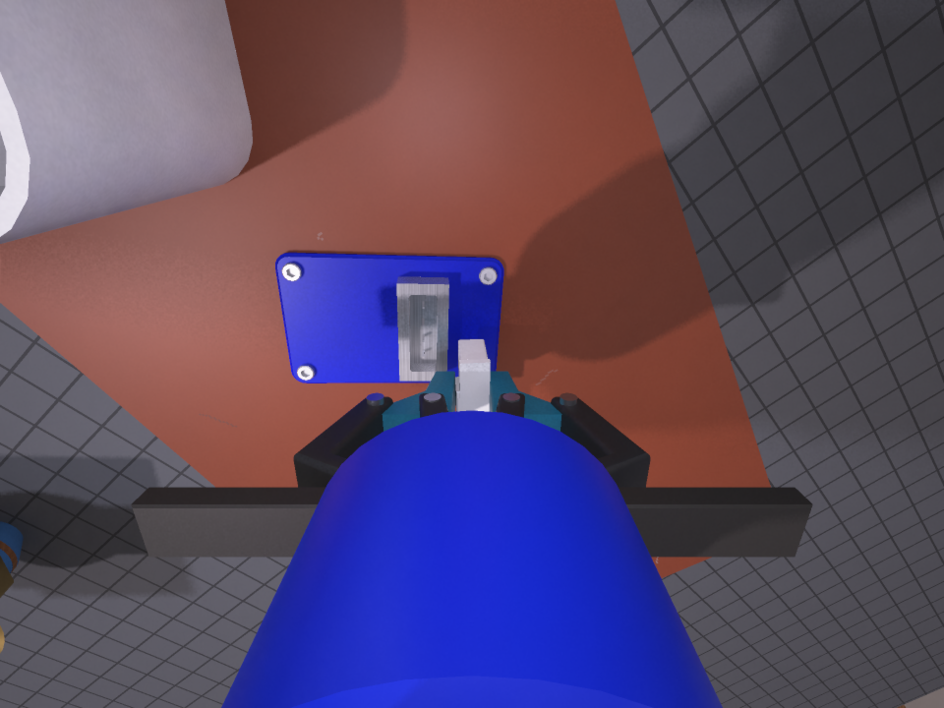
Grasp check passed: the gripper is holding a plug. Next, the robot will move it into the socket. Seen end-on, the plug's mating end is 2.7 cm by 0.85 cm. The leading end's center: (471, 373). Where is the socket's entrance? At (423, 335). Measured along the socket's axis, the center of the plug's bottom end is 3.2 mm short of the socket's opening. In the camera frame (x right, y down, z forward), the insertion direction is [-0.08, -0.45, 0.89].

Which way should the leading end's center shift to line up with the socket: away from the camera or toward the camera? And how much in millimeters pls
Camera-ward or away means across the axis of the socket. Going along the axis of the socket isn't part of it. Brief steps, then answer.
Leading end at (471, 373), socket at (423, 335)
Gap along the axis ≈ 3.2 mm
Pushed straight in, it lands at (470, 369)
Its miss has a component of 37.6 px away from the camera
Scale that way ≈ 2.66 px/mm
Offset = 37.6 / 2.66 = 14.1 mm
Answer: Toward, 14.1 mm

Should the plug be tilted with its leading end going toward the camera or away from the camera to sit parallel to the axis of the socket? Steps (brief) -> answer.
If it were straight, the plug would be seen about 30° from end-on
It's seen about 34° from end-on
Its tail end leans 34 - 30 = 4° away from the camera, so its leading end points toward the camera
Answer: Away

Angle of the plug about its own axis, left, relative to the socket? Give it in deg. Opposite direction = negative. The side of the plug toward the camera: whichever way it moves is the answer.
3

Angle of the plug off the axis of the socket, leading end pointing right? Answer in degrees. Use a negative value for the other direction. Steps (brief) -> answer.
Leading end at (471, 373)
10 mm back along its center line: (473, 391)
If it were straight, that would be at (473, 389)
The difference has a component of 0.3 px left
At about 3.14 px/mm, that's 0.3 / 3.14 = 0.1 mm
Its tail end leans asin(0.1 / 10) = 1° that way, so its leading end points right
Answer: 1

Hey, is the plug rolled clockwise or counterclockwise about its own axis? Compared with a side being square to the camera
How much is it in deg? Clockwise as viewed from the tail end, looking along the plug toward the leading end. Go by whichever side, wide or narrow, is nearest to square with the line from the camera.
Clockwise, 6°

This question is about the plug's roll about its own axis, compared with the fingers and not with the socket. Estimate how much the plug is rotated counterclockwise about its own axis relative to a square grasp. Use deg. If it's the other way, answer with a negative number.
0

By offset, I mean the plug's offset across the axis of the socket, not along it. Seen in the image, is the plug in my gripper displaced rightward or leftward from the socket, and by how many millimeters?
Rightward, 14.9 mm

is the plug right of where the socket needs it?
yes

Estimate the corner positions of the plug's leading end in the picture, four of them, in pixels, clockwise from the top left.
(457, 339), (484, 338), (483, 405), (459, 406)

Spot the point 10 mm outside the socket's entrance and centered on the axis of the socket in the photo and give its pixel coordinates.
(422, 348)

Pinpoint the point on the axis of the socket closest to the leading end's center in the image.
(423, 339)
